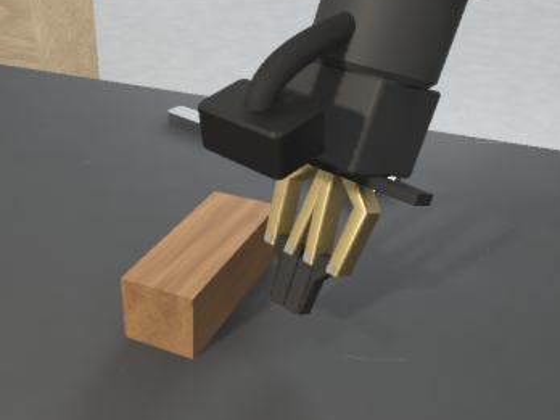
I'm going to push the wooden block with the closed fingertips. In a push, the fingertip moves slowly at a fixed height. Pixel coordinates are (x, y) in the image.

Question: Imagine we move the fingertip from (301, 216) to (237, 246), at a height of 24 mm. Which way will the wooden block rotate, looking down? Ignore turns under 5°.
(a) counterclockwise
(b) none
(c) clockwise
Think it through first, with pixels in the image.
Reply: In the image, it goes mostly left.
The center of mass is at (204, 268). Projected to the push's height, it's at (204, 261).
The push's line passes through the center of mass.
Pushing left, through the center of mass, slides it with almost no turn.
Answer: b
